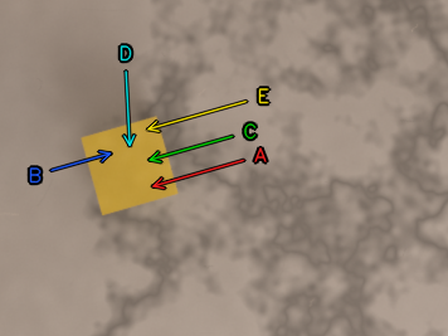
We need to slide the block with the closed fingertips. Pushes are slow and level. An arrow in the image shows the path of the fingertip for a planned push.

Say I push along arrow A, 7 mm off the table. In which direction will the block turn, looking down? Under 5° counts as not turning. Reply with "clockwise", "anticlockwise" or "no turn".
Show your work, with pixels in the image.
The push goes from (243, 160) to (153, 186).
In the image, it goes mostly left.
The center of mass is at (130, 165).
The push's line passes below the center of mass.
Pushing left, below the center of mass, turns it clockwise.
Answer: clockwise
